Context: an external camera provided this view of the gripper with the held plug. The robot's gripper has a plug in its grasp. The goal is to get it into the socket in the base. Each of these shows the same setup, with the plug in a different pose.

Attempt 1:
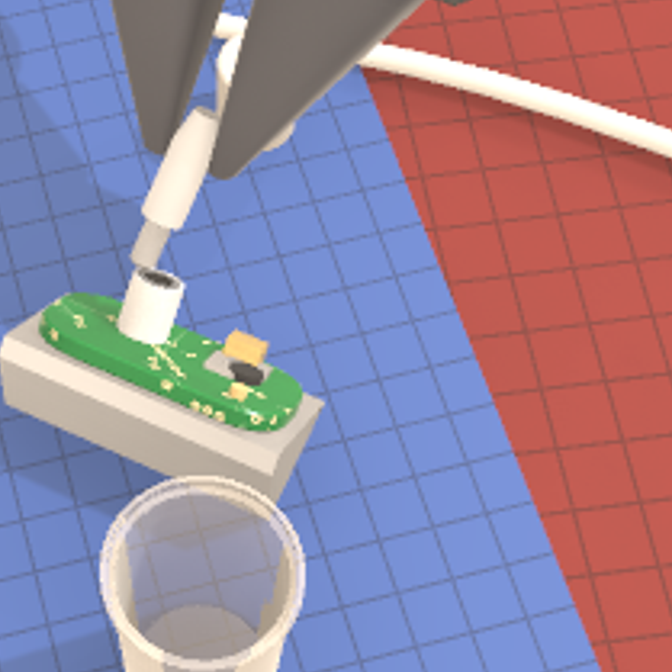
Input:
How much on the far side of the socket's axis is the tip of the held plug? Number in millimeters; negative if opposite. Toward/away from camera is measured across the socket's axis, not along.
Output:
1.3
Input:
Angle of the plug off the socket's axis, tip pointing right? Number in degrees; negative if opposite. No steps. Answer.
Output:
-6
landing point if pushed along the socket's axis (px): (139, 270)
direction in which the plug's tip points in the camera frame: [-0.38, 0.88, 0.28]

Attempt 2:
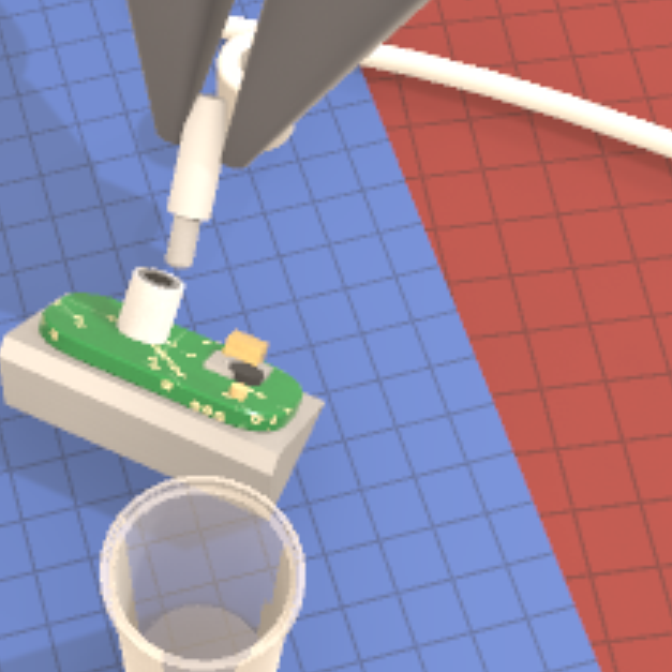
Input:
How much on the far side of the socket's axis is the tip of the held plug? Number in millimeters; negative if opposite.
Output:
-1.2
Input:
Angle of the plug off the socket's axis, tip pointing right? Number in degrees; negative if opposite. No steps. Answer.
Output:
6
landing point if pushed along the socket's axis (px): (171, 285)
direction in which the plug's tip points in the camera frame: [-0.19, 0.97, 0.11]
